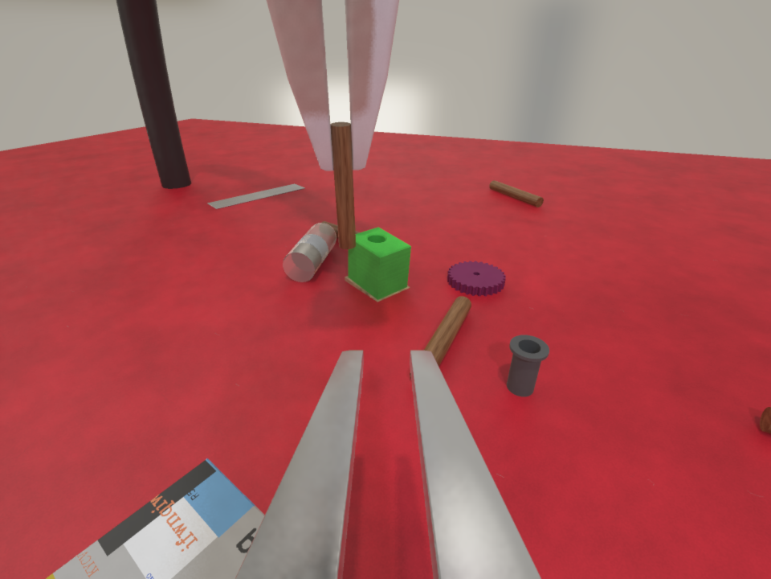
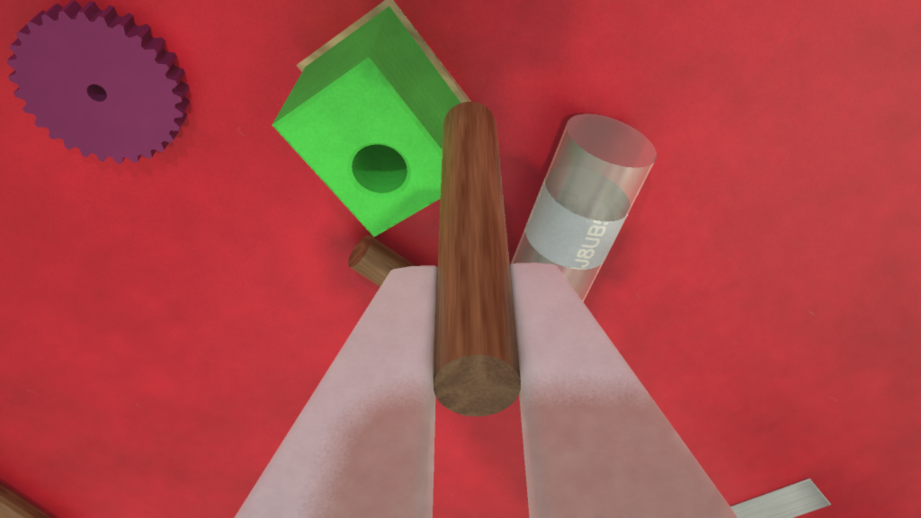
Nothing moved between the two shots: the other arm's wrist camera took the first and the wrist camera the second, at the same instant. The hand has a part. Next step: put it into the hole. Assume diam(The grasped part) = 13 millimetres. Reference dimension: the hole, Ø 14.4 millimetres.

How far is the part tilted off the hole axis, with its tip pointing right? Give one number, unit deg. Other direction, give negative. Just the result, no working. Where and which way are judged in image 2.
-3
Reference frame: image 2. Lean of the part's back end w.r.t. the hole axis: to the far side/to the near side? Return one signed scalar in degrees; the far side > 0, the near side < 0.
-1
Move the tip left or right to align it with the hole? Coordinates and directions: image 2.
left
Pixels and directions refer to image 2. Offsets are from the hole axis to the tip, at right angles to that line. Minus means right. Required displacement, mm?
20.3 mm
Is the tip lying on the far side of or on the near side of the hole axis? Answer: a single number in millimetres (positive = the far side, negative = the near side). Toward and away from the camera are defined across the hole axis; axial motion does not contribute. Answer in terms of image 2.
-17.7
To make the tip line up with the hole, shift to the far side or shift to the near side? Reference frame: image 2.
far side
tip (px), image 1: (347, 245)
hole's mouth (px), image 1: (376, 238)
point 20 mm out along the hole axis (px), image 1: (377, 214)
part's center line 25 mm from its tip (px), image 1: (345, 214)
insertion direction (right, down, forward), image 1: [-0.05, 0.82, 0.56]
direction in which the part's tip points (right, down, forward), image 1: [0.00, 0.82, 0.57]
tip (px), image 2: (469, 126)
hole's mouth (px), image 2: (379, 171)
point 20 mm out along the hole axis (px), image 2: (367, 213)
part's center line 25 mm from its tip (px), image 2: (471, 177)
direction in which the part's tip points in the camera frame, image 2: [0.00, -0.59, 0.81]
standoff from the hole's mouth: 0.5 mm
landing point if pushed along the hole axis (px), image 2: (469, 125)
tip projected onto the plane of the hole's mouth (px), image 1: (347, 245)
